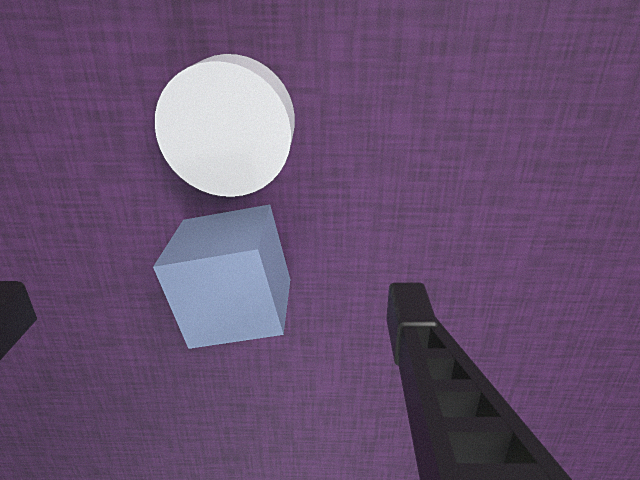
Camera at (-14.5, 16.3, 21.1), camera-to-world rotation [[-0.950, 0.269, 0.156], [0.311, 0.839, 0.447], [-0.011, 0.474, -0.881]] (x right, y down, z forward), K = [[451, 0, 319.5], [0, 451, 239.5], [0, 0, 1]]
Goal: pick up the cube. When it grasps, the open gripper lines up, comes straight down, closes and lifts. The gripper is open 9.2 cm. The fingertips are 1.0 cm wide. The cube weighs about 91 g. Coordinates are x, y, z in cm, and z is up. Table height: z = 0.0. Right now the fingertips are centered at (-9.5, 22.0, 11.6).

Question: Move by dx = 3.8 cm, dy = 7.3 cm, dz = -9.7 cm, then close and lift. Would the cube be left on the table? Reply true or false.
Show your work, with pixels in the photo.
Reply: Open fingertips: (156, 316) and (328, 317)
Their height above the table: 1.9 cm
Way in: clear.
The fingers overlap it by 2.8 cm from their tips.
They meet a corner or a slope.
That's too steep for friction to hold.
Answer: true
